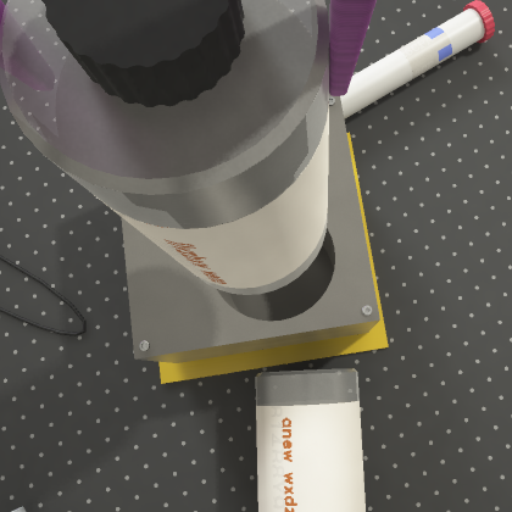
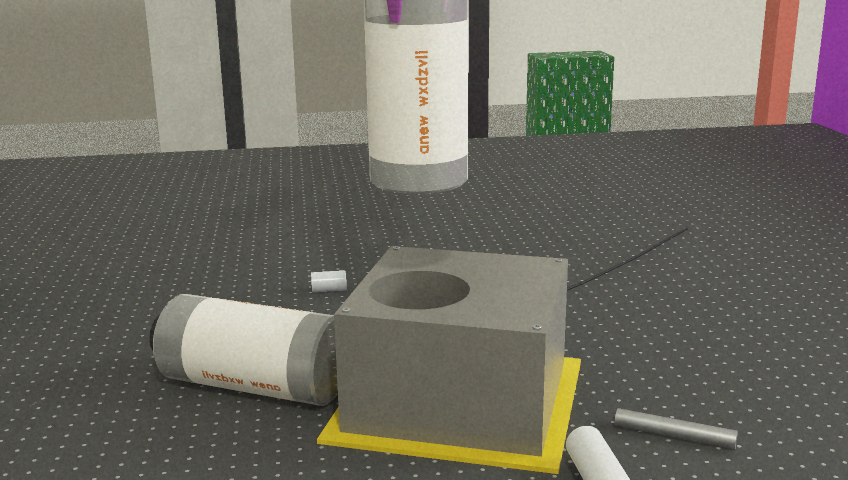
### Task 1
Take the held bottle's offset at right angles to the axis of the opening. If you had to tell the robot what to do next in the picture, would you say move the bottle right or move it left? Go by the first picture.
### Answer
I'd say move it right.
